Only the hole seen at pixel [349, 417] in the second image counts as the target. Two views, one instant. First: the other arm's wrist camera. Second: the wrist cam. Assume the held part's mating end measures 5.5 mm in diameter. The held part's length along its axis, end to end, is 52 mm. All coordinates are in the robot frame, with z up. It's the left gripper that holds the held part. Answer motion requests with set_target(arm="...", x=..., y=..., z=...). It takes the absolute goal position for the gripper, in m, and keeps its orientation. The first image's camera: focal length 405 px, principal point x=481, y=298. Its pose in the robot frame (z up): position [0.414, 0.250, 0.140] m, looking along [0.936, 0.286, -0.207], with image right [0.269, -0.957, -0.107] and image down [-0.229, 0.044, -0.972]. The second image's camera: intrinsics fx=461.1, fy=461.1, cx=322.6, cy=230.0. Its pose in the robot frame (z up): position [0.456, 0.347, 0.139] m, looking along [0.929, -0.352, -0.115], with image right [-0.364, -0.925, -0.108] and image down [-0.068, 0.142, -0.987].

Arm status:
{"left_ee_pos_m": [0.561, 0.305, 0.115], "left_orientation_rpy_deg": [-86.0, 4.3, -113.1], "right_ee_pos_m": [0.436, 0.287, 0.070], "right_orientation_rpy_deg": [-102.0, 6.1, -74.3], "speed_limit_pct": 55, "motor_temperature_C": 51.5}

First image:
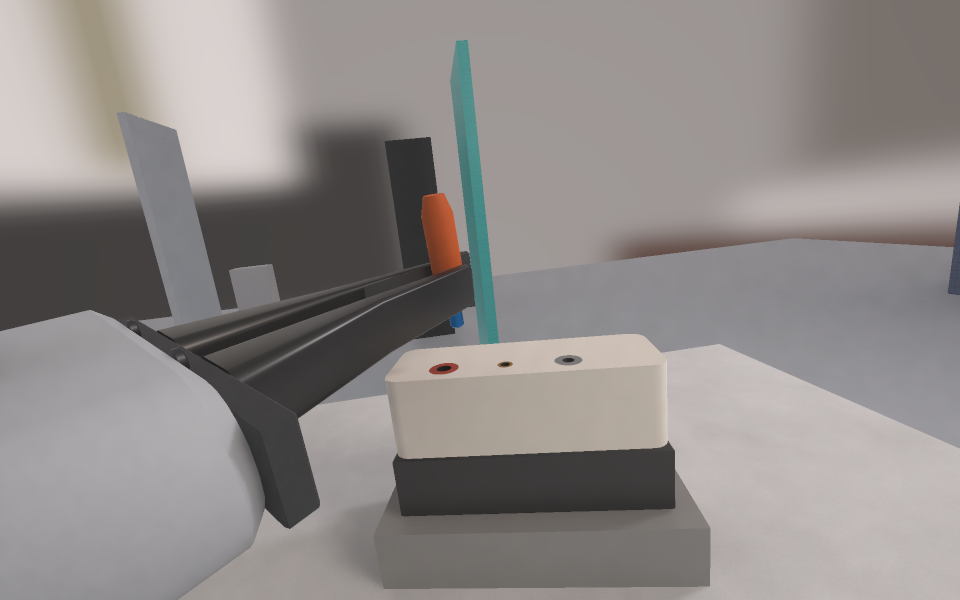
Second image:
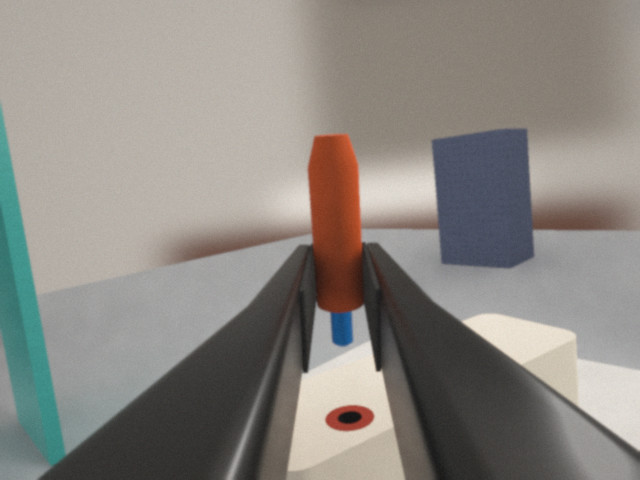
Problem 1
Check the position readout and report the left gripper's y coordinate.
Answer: 0.305 m
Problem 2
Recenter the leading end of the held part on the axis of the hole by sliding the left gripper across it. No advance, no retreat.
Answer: set_target(arm="left", x=0.551, y=0.309, z=0.115)
